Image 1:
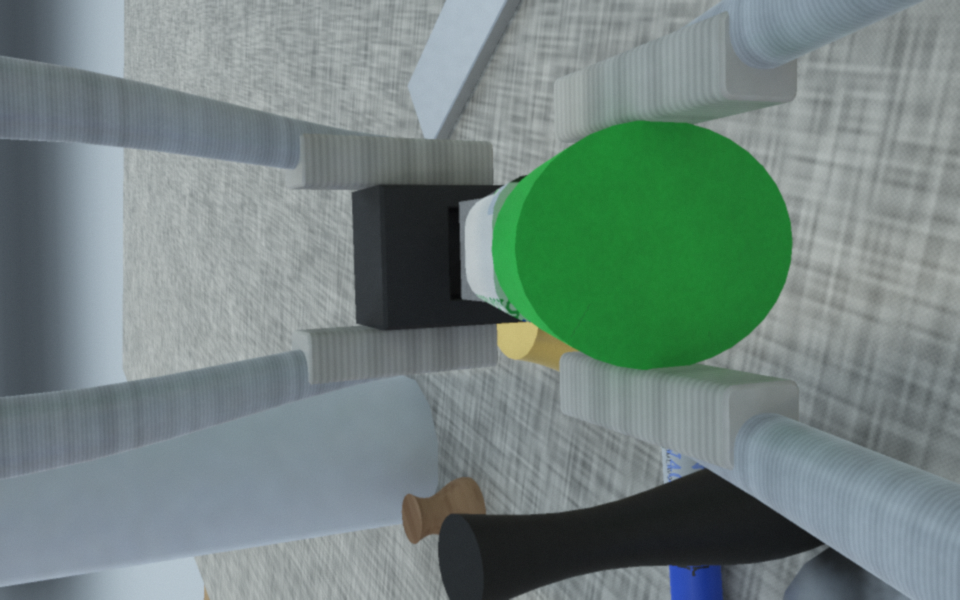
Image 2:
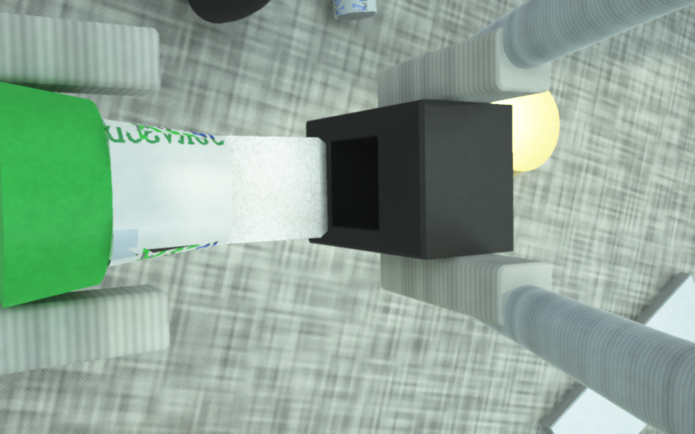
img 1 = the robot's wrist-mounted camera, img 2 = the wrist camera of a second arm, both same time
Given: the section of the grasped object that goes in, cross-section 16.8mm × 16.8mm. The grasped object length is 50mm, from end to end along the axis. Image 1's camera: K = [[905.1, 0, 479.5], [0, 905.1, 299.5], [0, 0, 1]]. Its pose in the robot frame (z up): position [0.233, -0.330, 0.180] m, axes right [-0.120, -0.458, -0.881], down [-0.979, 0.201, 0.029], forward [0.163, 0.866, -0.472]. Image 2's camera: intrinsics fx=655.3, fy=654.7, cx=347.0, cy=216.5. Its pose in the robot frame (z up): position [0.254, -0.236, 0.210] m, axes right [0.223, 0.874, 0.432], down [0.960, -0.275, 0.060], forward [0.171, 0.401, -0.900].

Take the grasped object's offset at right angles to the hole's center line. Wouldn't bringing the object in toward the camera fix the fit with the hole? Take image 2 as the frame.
No
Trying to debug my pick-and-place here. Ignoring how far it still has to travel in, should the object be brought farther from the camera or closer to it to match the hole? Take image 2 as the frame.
Farther
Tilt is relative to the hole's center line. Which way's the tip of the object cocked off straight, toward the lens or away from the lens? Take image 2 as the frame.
Toward
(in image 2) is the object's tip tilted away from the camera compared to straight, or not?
no
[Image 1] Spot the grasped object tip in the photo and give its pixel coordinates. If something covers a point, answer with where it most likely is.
(499, 249)
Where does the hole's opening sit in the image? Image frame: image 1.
(492, 252)
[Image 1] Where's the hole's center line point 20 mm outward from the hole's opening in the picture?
(537, 251)
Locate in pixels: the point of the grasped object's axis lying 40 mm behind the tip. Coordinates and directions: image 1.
(622, 246)
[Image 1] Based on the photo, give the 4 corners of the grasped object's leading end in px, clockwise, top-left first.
(460, 208), (535, 207), (537, 289), (462, 293)
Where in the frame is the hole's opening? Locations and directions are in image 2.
(352, 183)
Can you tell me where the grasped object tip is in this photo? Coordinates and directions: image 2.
(307, 187)
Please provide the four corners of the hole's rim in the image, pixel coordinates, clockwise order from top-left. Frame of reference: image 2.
(329, 141), (376, 135), (378, 230), (331, 225)
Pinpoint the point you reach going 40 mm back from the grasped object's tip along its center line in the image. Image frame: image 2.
(69, 193)
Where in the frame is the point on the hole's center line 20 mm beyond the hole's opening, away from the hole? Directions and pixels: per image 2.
(257, 185)
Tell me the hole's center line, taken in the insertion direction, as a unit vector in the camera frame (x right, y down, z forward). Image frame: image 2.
[0.85, -0.04, 0.52]
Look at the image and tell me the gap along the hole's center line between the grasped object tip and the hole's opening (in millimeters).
11.9 mm
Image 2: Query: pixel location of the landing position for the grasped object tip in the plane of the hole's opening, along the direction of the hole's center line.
(362, 186)
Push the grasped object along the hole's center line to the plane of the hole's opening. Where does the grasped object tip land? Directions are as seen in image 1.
(474, 250)
